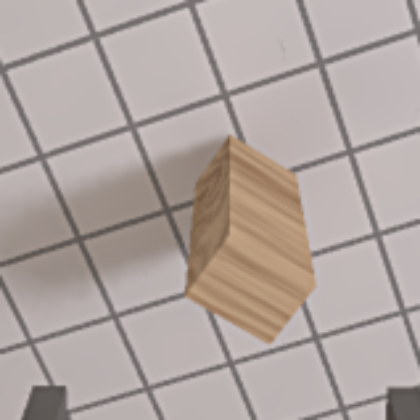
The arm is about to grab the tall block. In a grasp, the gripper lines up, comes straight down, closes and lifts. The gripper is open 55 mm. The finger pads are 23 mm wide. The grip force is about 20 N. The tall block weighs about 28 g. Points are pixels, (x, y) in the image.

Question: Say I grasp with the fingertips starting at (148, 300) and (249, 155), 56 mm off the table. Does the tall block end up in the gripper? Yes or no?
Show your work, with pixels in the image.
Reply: Way in: clear.
The fingers overlap it by 18 mm from their tips.
Width at the pads: 21 mm
Once gripped, the pads press on it head-on.
Weight: about 28 g
Center of mass: (247, 227), 12 mm horizontally from the middle of where it's gripped
The pads can hold that.
Answer: Yes
